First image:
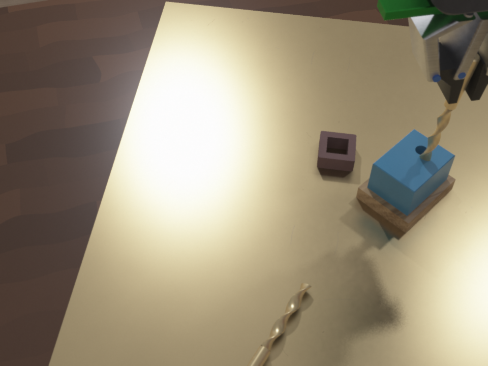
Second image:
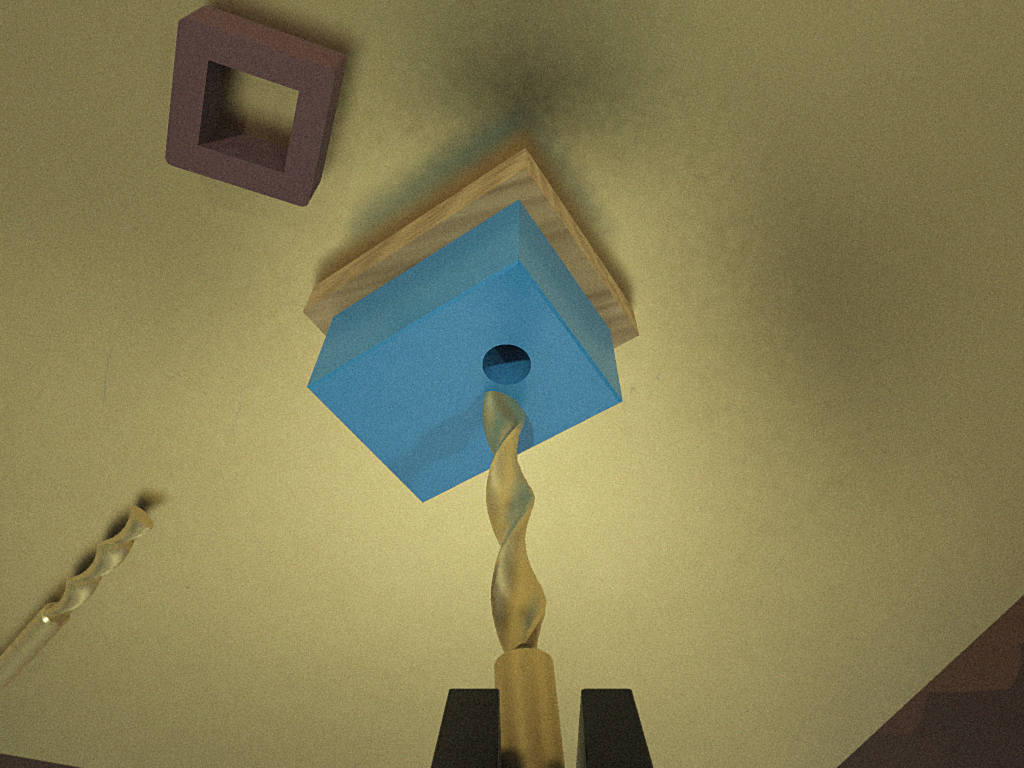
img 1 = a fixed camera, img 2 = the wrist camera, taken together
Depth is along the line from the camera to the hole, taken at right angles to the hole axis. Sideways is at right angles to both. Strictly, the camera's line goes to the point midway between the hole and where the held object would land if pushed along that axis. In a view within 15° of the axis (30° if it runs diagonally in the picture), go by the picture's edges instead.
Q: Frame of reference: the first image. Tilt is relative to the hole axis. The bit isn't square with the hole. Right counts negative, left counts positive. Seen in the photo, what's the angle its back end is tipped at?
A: -6°
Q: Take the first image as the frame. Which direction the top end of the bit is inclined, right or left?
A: It is inclined to the right.
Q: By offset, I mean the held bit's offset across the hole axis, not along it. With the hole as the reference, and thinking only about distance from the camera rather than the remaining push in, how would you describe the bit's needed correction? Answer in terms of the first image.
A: Further from the camera
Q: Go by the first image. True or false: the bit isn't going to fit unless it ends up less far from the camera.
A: False
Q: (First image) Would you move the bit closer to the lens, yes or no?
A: No
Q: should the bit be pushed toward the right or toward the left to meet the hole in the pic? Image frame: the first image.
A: toward the left
